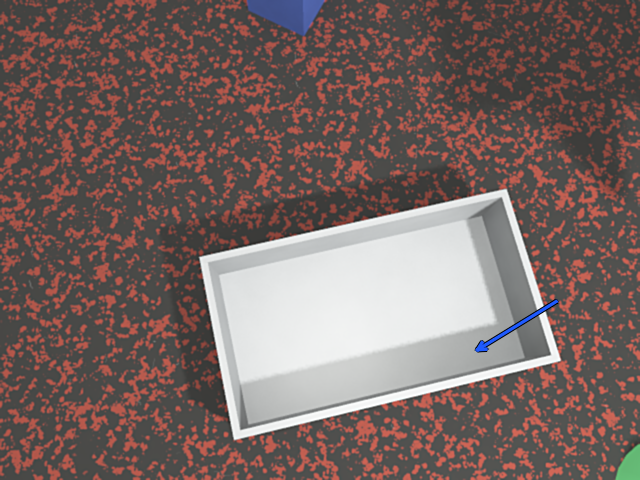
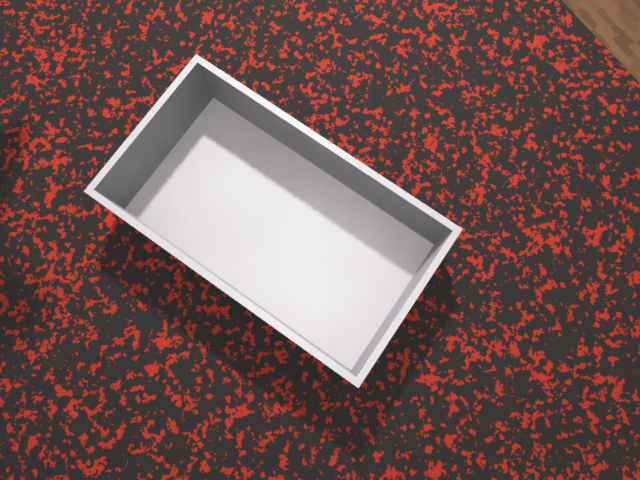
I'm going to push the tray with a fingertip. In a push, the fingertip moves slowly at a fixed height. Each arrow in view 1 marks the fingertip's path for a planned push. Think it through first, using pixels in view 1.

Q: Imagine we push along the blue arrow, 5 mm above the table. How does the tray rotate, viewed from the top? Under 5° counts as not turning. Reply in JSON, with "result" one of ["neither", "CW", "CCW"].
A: Center of mass: (372, 313)
Path: (556, 301) to (477, 349)
Looking along the push, its line passes 53 mm left of the center of mass.
Pushing on the left turns it clockwise.
Answer: {"result": "CW"}
